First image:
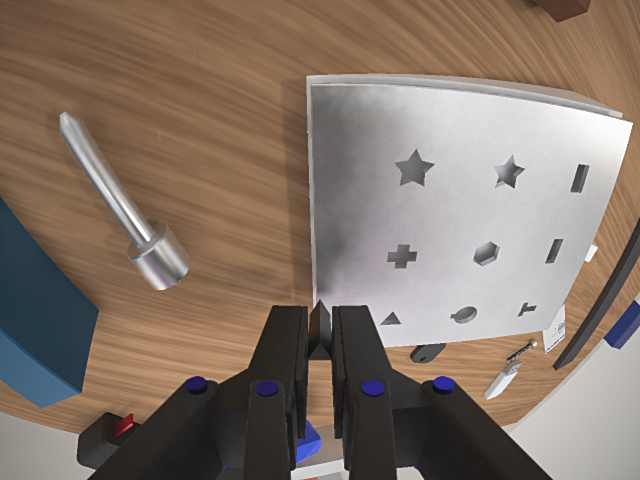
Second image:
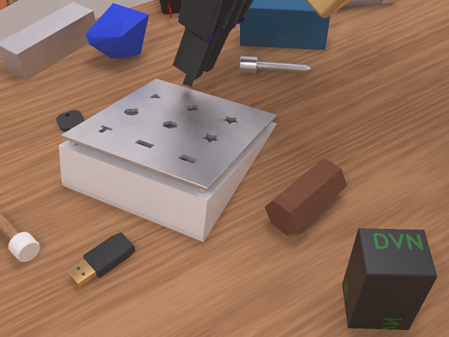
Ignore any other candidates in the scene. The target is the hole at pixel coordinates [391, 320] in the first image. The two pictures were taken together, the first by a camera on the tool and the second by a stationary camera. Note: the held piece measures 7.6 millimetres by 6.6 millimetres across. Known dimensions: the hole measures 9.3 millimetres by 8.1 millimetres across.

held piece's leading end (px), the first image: [319, 309]
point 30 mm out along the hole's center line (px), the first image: [404, 383]
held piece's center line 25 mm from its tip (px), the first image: [319, 348]
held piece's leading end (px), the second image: [186, 84]
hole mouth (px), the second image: [155, 96]
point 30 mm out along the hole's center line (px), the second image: [156, 59]
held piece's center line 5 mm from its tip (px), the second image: [188, 78]
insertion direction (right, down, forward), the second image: [-0.10, 0.84, 0.54]
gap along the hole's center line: 4 mm
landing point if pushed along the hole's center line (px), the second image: [186, 88]
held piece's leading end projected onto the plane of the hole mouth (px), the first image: [319, 302]
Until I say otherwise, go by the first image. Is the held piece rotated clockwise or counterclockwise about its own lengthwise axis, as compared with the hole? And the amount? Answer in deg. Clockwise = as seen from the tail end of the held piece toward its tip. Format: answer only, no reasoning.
clockwise, 1 deg
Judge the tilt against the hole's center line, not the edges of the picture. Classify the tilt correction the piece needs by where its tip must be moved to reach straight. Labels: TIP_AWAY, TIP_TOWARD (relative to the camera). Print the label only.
TIP_TOWARD
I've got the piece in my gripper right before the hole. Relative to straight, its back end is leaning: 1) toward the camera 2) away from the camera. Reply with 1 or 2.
1
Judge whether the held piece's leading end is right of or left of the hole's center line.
left
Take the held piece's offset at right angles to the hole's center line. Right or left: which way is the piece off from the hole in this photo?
It's off to the left.
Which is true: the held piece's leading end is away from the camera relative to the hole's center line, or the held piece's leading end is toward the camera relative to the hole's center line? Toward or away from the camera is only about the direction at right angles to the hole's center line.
toward
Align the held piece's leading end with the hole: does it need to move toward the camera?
no
